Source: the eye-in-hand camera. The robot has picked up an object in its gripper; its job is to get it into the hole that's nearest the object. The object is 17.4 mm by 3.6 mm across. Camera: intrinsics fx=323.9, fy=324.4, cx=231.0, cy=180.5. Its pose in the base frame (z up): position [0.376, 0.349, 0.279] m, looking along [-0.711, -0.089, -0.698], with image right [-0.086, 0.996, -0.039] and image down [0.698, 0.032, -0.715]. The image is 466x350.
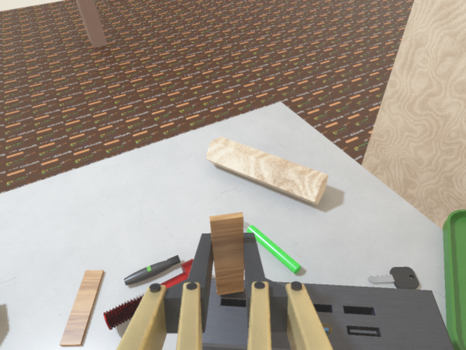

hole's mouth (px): [235, 302]
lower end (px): [230, 290]
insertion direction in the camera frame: [0.04, 0.72, 0.70]
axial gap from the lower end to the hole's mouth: 2 mm
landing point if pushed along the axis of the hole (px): [230, 292]
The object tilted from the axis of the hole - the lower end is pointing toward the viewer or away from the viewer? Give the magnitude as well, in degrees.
5 degrees toward
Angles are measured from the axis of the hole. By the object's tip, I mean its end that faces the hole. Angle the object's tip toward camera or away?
away
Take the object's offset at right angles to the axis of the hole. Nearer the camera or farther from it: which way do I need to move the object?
Nearer the camera.
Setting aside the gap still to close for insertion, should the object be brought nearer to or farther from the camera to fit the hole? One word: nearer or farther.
nearer
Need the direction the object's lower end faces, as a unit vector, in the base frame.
[0.09, 0.00, -1.00]
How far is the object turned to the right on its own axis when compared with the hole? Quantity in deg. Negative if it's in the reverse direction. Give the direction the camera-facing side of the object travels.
14
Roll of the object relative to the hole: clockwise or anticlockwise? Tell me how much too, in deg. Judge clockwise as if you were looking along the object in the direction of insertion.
14 degrees anticlockwise
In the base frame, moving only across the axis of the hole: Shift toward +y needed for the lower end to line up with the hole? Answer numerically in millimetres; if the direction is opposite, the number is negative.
4
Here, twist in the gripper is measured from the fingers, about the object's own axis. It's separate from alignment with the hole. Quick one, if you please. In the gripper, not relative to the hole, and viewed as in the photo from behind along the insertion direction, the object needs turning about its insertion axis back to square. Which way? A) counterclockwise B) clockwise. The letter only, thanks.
B
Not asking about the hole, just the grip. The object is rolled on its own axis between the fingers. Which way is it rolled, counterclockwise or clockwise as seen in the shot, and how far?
Counterclockwise, 9°
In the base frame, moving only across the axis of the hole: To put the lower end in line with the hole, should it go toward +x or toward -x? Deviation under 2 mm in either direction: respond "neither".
+x
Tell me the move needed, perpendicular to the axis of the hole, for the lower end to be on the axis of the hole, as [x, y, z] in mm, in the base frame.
[6.5, 3.8, 0.0]
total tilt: 5 degrees
